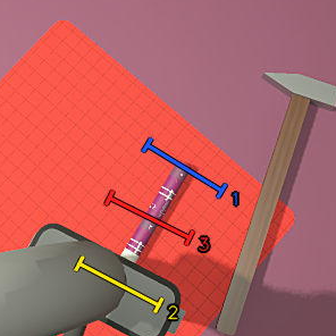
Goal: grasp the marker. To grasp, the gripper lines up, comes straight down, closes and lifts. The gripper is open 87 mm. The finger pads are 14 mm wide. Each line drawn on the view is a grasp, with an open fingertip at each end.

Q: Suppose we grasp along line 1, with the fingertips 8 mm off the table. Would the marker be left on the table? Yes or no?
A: No
